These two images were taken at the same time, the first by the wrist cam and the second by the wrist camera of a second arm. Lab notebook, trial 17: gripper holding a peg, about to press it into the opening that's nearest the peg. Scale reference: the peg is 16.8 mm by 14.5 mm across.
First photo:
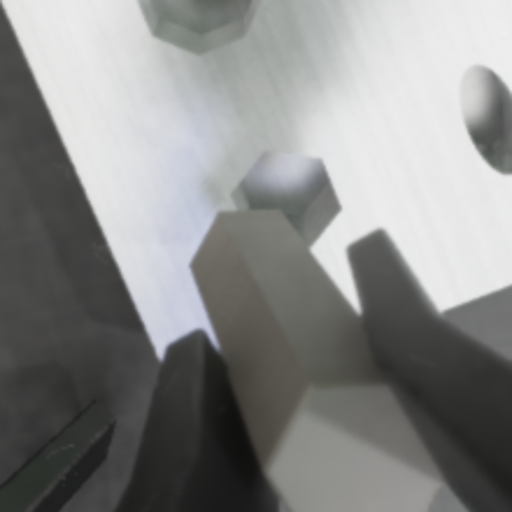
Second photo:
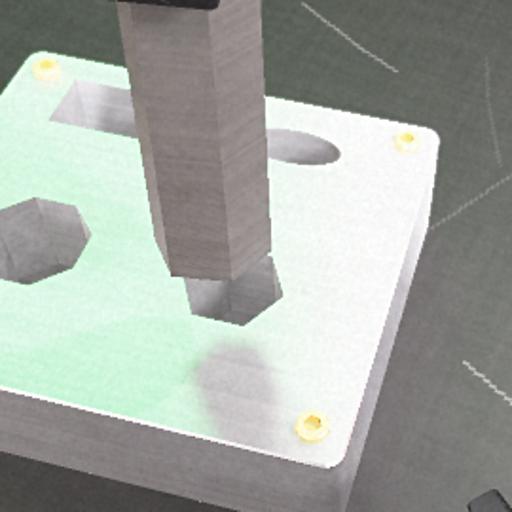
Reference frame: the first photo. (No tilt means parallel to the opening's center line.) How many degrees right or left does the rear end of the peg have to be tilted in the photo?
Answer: 8° left.

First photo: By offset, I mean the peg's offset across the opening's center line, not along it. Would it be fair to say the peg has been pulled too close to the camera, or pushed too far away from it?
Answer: pushed

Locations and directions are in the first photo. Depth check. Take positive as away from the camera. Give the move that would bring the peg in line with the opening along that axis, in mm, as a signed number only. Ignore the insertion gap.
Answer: -2.8

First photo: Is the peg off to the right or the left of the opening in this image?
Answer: The left

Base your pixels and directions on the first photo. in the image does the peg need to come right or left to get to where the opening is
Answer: right

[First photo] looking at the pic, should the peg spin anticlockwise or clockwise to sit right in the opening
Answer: clockwise

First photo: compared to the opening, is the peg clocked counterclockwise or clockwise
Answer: counterclockwise

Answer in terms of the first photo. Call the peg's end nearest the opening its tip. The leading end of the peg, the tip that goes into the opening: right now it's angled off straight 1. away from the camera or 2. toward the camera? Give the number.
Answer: 1

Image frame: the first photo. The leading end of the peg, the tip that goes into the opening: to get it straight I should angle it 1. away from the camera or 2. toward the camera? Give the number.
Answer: 2

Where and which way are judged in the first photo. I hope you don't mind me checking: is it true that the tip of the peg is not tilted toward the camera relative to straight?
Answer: Yes
